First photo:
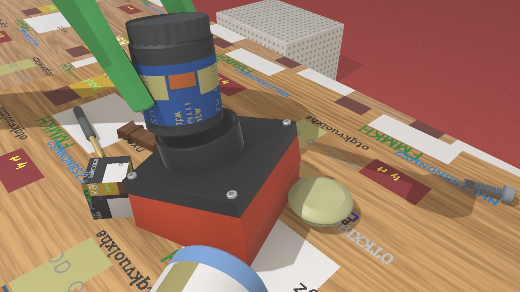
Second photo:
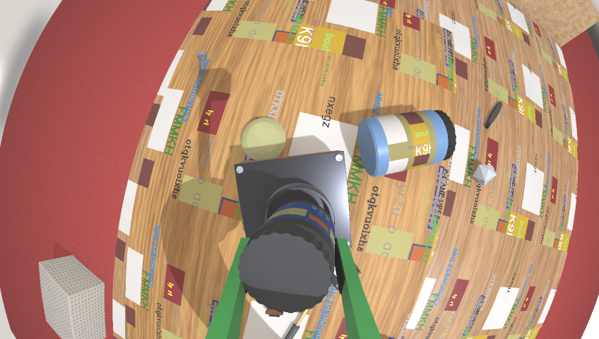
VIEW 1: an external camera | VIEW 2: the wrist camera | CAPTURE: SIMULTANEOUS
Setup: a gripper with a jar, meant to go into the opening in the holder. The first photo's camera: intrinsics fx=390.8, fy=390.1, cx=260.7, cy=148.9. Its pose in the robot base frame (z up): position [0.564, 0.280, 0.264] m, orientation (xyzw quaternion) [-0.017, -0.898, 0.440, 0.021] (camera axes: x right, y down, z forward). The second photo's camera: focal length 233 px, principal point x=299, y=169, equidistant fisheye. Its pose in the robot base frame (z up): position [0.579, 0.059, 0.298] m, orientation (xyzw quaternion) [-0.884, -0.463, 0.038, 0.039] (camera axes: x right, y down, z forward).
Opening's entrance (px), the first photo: x=196, y=126
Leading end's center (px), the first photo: x=185, y=122
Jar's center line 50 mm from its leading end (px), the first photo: x=173, y=55
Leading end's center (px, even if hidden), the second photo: x=301, y=232
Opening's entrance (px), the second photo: x=298, y=222
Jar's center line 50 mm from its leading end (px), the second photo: x=290, y=258
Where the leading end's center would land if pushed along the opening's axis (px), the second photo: x=301, y=230
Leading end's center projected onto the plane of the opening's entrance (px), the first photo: x=186, y=126
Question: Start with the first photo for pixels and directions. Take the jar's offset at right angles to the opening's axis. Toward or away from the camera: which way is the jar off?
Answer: Away from the camera
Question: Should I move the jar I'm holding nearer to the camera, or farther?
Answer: I should move it nearer.
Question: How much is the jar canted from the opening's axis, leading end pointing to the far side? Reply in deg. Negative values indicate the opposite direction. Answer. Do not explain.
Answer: -5
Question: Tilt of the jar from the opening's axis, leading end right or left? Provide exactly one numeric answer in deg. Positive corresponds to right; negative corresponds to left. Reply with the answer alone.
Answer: -6
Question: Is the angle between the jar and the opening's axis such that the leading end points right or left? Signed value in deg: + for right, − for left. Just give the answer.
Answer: -6
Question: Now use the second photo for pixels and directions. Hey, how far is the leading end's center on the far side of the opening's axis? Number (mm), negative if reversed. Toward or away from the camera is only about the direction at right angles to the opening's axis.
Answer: 7.2
